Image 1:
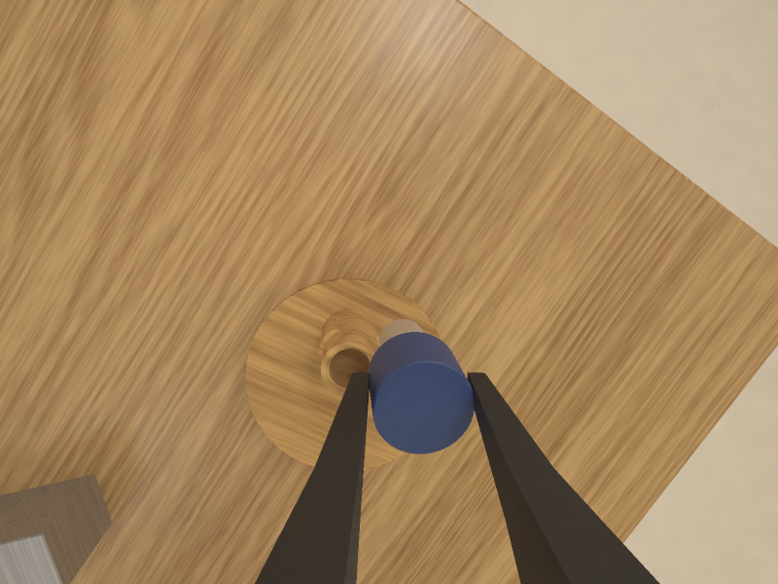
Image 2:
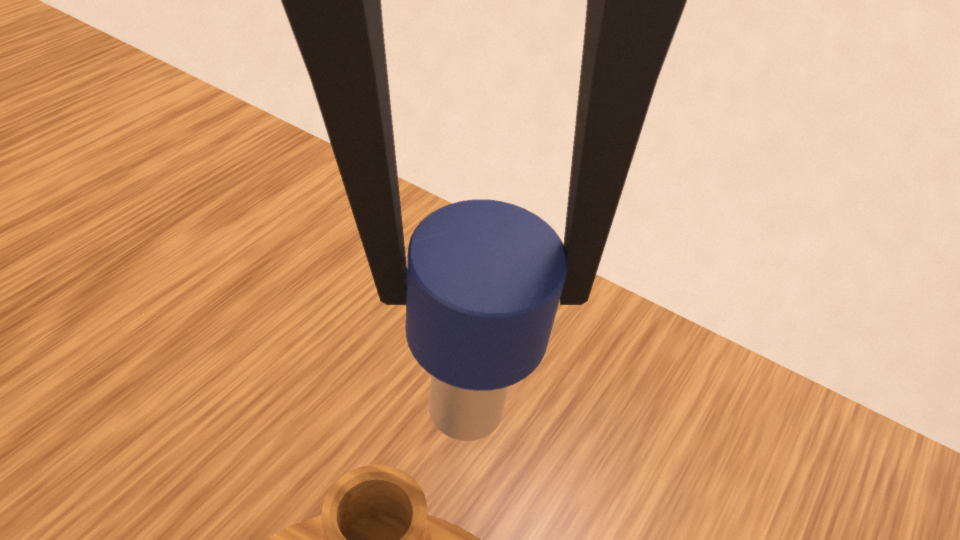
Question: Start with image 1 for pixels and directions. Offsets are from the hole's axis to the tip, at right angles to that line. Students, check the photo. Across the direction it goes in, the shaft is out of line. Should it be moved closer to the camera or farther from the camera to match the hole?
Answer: Farther

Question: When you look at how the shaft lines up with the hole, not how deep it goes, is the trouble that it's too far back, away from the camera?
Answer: No

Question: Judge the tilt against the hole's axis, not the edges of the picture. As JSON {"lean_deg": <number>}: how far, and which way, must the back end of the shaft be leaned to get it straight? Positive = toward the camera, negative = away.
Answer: {"lean_deg": 4}

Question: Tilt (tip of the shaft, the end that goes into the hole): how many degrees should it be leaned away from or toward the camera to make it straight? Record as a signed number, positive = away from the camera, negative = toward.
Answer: 4°

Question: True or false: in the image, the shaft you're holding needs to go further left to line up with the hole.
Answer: True

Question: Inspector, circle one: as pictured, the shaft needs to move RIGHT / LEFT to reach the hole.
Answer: Left

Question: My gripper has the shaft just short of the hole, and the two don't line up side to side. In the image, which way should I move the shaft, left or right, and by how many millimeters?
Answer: Left, 21.3 mm
